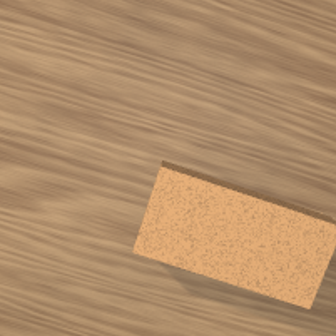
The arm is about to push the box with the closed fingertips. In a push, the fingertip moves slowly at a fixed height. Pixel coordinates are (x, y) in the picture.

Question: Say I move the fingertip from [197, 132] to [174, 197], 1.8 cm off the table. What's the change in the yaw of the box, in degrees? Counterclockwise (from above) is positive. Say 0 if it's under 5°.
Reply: 21
